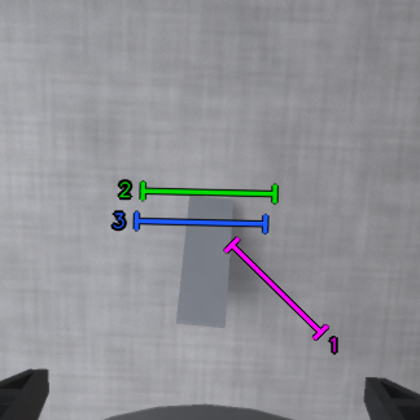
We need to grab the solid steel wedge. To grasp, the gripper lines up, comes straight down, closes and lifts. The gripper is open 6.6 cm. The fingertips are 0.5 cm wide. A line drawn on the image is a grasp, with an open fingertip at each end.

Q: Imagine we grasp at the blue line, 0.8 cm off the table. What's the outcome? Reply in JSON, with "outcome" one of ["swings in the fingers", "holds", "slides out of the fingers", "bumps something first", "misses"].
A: {"outcome": "holds"}
